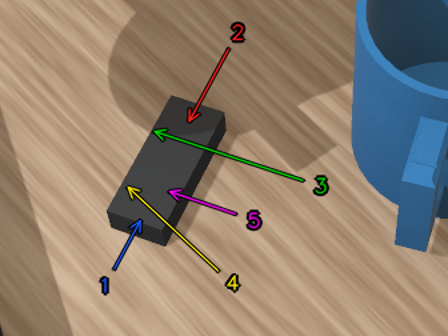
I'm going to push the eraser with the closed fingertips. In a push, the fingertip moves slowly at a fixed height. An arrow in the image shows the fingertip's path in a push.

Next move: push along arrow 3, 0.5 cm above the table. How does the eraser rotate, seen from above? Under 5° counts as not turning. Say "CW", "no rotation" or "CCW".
CCW
